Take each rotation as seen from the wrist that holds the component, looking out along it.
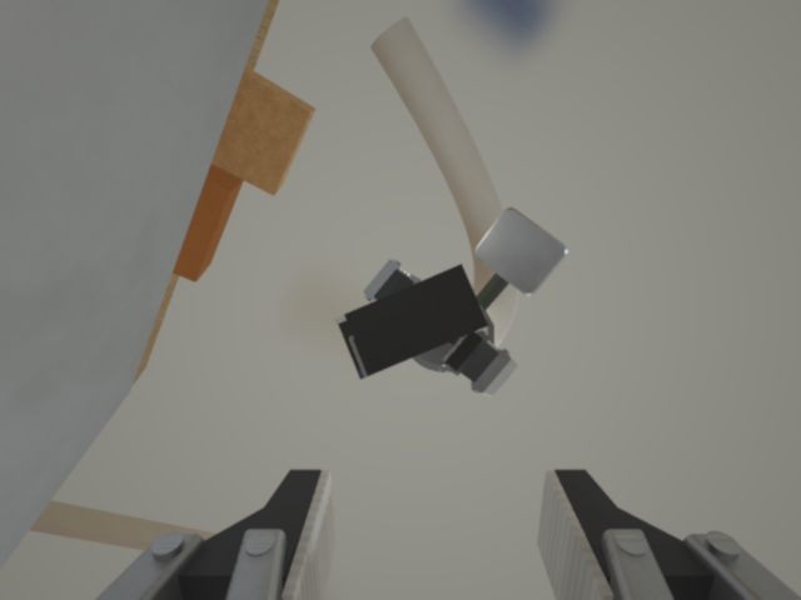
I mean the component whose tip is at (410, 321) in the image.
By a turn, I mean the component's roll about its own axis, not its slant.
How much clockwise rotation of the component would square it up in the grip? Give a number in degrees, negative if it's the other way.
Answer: 27

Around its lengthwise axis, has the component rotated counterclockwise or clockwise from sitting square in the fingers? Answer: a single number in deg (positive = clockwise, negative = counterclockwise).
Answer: -27
